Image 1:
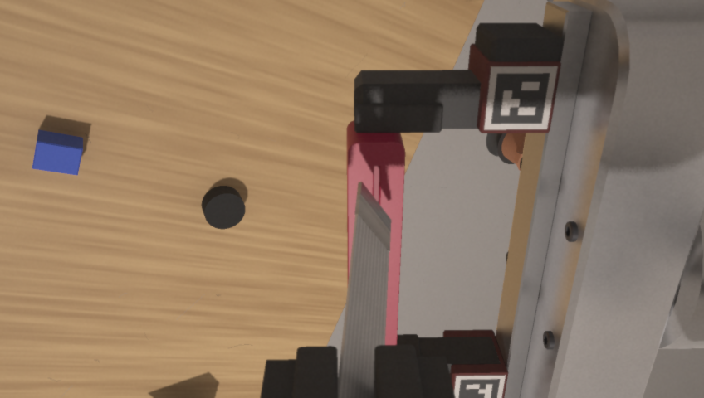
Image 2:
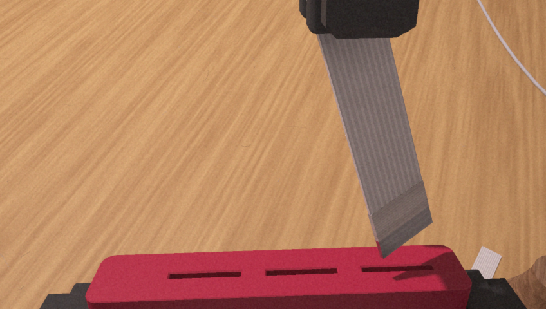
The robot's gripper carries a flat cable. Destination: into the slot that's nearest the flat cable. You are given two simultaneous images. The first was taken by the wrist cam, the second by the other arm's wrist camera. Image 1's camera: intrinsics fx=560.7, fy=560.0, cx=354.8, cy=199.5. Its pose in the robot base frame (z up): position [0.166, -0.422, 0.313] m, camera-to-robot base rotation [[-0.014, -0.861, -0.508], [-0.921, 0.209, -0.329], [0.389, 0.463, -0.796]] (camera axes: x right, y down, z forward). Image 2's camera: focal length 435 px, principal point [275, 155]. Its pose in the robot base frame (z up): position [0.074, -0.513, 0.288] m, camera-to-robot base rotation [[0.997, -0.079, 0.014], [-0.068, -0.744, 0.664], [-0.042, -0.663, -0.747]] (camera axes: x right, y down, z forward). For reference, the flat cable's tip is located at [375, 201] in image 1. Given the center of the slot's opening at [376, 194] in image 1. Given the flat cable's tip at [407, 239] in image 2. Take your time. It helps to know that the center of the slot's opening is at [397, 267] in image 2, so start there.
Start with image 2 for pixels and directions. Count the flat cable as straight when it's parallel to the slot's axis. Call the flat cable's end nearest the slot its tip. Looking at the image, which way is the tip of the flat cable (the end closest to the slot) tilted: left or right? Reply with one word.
right

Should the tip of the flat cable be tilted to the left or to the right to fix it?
The tip should be tilted to the left.

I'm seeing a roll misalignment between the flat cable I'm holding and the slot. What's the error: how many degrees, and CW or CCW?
30° CCW

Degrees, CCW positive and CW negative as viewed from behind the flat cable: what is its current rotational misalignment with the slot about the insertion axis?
30°

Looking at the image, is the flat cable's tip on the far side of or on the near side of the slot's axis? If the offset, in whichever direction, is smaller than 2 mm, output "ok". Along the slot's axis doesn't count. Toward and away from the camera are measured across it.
ok
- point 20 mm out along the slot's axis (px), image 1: [382, 236]
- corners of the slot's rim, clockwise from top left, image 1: [374, 166], [380, 166], [379, 220], [373, 220]
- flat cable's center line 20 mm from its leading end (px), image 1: [370, 269]
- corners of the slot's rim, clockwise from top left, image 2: [361, 266], [431, 264], [434, 268], [362, 271]
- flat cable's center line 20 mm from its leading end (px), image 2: [384, 150]
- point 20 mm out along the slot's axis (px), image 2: [409, 183]
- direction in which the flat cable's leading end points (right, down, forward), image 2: [0.32, 0.88, 0.35]
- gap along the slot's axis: 6.6 mm
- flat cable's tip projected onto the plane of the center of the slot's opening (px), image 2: [403, 264]
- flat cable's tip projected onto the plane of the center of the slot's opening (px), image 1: [373, 189]

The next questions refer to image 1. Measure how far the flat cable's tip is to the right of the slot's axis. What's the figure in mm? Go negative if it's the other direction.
-0.6
